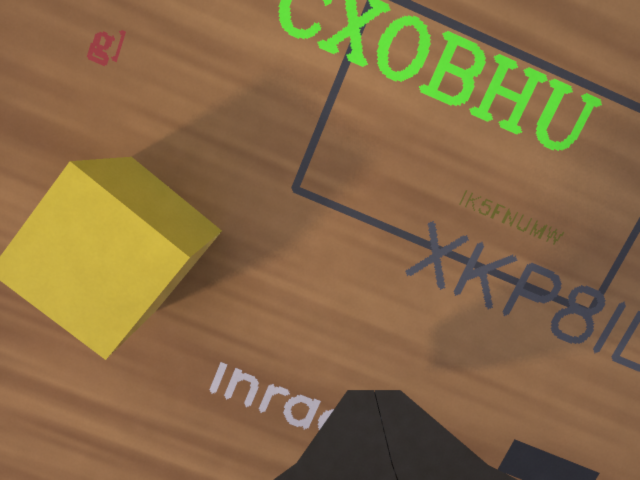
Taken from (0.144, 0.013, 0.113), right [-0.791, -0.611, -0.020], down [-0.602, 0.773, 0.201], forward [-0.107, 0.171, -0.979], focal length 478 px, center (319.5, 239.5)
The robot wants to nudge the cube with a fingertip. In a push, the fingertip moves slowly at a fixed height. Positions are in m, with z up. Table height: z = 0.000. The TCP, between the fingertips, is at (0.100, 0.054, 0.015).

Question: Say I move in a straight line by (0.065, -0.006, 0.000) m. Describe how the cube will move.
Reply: It slides, and turns counterclockwise by about 45° (seen from above).

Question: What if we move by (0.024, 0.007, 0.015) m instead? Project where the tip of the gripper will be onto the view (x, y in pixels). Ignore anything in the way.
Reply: (262, 406)
